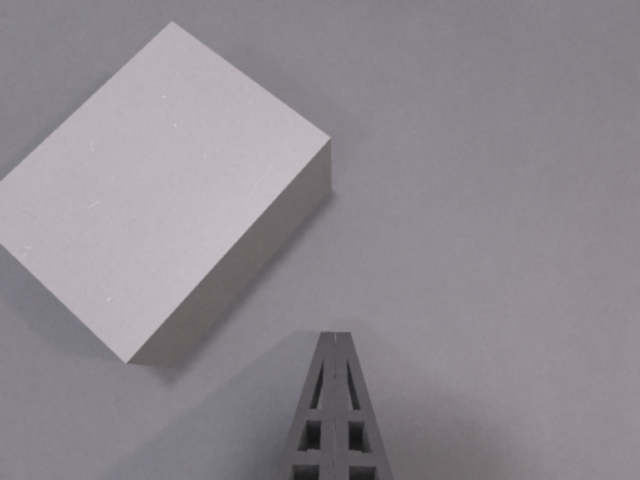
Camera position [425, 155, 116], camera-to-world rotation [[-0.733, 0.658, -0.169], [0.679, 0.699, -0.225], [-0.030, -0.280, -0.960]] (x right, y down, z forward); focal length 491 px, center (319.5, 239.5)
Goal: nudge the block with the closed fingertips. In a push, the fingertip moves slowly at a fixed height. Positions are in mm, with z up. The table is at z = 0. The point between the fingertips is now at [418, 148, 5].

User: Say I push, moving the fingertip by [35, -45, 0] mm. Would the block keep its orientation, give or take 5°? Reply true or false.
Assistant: false

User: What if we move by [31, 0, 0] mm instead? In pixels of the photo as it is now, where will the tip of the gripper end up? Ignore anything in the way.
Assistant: [227, 441]
